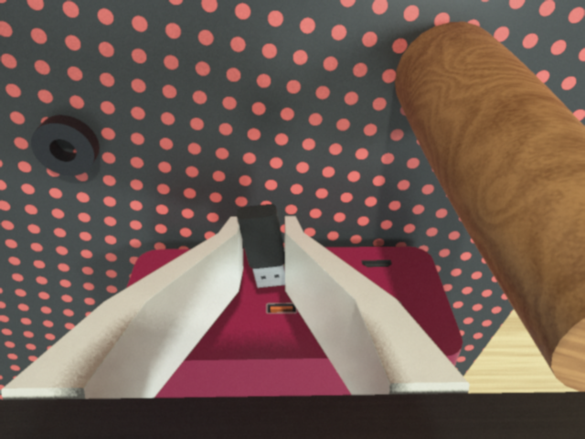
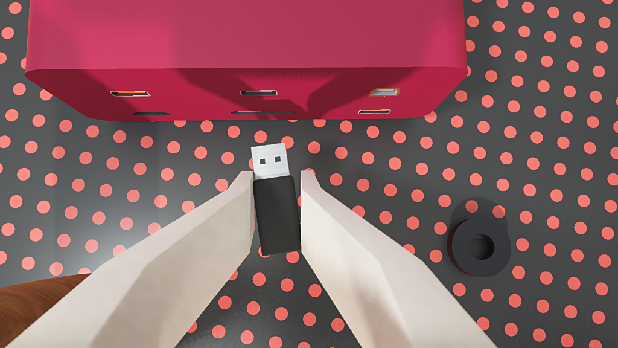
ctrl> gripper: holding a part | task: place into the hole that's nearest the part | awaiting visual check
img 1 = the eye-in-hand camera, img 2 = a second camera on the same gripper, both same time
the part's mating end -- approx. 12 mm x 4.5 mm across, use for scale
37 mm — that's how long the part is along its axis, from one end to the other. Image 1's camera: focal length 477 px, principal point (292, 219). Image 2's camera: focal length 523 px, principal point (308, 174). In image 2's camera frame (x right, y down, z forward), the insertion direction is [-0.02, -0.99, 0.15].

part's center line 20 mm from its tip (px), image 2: (276, 202)
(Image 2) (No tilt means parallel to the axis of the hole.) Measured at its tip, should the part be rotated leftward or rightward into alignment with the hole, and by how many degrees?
Rightward, 7°
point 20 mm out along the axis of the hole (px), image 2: (258, 147)
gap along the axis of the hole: 20.5 mm
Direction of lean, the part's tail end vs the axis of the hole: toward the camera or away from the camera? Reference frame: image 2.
toward
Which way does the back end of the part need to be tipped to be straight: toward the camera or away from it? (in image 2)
The back end needs to be tipped away from the camera.
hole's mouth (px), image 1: (281, 308)
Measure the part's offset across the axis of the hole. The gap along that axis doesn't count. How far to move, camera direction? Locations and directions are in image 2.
4.4 mm away from the camera.
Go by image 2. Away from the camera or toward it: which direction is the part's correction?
Away from the camera.
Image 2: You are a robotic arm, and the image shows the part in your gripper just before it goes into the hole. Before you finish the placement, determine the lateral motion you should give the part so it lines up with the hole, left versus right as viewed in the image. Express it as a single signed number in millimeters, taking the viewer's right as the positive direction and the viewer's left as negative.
-3.3 mm
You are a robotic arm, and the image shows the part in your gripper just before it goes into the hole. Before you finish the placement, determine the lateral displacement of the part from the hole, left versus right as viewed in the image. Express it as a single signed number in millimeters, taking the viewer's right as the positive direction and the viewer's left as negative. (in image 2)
+3.3 mm
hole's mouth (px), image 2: (258, 92)
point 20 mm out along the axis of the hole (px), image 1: (281, 275)
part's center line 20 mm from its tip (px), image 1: (264, 246)
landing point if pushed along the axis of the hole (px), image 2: (268, 89)
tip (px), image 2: (268, 145)
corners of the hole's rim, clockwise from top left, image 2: (240, 90), (275, 90), (276, 94), (242, 95)
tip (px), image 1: (272, 282)
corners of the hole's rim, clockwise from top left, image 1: (267, 303), (295, 303), (296, 312), (267, 312)
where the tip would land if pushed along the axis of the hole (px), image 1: (273, 315)
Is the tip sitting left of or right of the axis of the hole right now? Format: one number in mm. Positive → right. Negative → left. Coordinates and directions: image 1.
-3.7
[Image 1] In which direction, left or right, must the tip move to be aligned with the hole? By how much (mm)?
3.7 mm right
